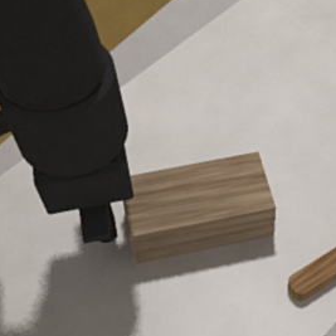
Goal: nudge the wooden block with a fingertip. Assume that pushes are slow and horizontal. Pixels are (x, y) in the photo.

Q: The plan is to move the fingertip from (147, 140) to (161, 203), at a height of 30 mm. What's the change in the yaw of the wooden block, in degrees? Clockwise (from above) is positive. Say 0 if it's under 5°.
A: -28
